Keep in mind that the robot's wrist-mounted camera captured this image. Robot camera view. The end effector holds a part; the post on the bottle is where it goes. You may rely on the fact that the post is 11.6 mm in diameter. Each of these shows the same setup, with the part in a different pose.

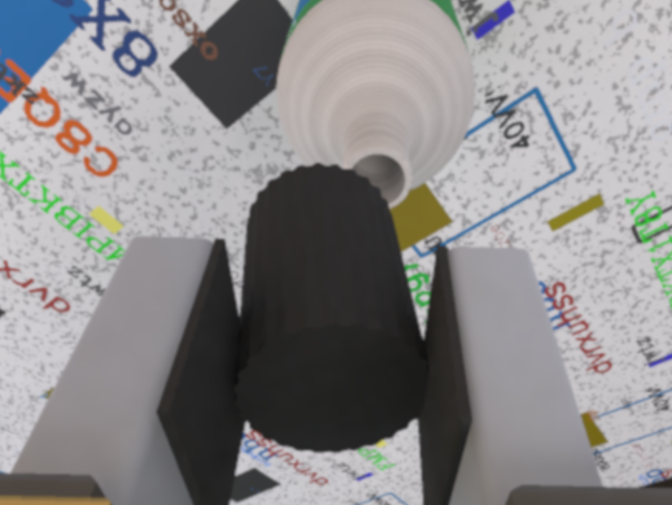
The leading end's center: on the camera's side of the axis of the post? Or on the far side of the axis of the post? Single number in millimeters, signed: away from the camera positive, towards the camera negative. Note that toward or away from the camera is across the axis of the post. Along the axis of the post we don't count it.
-6.1
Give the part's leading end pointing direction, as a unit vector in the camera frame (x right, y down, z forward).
[-0.11, -0.73, 0.68]
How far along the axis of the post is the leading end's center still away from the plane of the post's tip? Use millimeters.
24.9 mm

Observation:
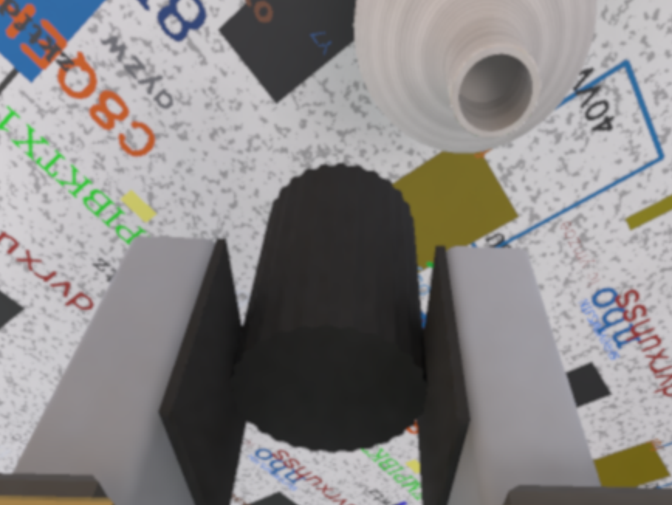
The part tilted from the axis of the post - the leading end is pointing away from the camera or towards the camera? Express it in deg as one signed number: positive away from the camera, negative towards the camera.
-4
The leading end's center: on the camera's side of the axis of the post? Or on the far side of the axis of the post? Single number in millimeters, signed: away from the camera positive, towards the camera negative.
10.5
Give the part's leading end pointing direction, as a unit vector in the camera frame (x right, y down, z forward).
[0.01, -0.73, 0.68]
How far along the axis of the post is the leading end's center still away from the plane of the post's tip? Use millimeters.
13.5 mm
